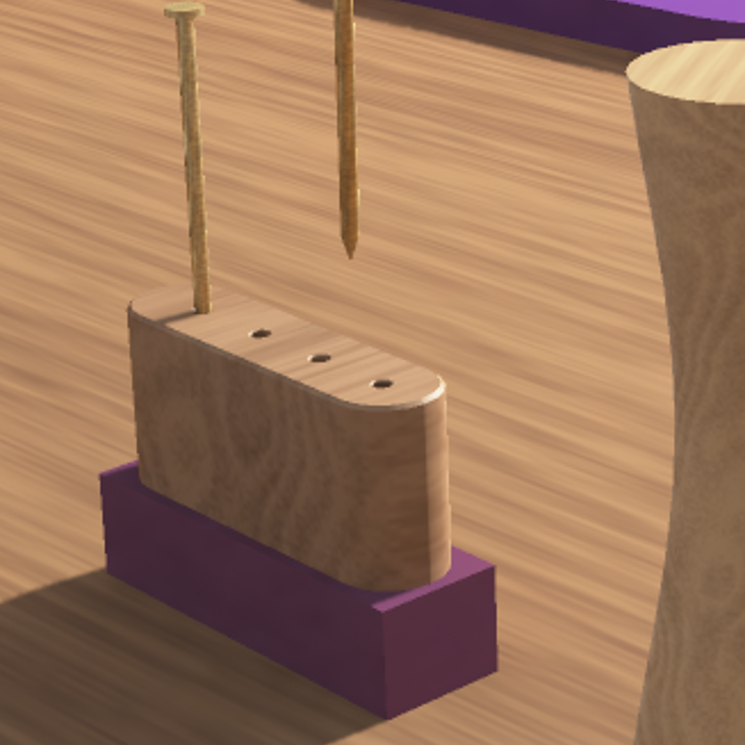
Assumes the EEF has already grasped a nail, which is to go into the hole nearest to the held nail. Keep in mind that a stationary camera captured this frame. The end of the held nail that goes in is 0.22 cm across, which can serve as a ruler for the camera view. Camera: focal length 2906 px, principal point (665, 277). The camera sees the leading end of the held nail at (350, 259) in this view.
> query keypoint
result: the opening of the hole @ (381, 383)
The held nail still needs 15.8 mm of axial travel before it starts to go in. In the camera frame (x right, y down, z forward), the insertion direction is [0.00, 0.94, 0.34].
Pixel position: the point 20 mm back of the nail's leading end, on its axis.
(346, 111)
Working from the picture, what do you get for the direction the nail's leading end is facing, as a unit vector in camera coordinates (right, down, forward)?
[-0.03, 0.86, 0.51]
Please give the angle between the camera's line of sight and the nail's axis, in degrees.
59.8
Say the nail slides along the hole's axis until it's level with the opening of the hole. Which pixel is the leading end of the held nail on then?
(356, 380)
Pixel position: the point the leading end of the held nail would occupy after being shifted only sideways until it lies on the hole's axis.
(376, 262)
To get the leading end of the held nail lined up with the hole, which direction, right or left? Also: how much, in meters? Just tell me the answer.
0.0031 m right
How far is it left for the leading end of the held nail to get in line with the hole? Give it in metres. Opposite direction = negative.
-0.0031
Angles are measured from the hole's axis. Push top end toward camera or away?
away
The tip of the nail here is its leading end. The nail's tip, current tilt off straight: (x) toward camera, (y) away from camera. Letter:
y
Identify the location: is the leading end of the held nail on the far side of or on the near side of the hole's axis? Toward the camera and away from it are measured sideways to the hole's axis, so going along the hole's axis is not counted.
far side
